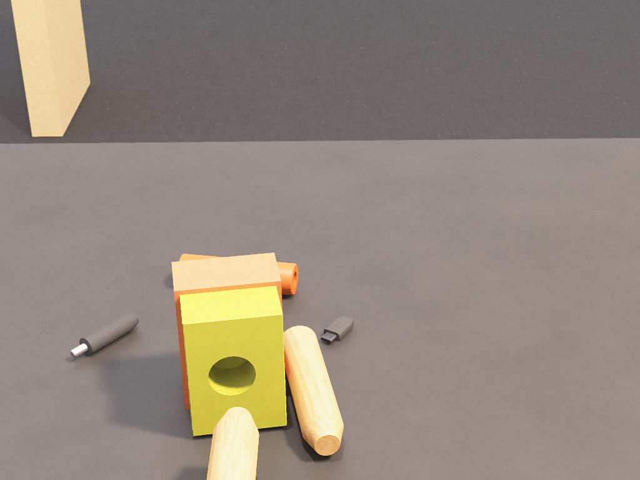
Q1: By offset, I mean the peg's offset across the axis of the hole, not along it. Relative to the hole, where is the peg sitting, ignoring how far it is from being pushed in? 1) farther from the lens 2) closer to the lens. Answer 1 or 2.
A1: 1

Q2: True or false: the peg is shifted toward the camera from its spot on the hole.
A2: False

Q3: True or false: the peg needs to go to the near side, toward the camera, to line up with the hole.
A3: True

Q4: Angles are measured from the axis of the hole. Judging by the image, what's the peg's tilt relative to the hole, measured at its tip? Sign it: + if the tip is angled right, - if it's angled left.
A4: 9°

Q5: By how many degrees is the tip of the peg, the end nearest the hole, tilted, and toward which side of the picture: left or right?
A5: 9° to the right
